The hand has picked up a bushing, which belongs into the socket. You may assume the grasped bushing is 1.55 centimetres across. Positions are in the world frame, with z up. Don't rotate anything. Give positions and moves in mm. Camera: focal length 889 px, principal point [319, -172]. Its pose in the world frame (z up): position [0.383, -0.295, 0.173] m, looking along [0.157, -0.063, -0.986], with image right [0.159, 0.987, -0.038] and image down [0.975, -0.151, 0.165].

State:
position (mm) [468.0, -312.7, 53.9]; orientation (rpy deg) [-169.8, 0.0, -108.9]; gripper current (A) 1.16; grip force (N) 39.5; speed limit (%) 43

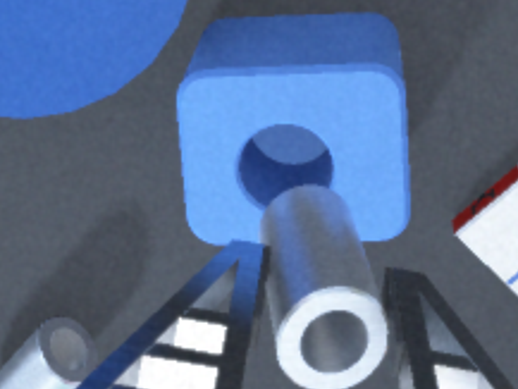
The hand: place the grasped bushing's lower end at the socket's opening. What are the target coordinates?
[466.9, -317.1, 37.0]

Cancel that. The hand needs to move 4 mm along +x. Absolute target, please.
[472.0, -312.7, 53.9]
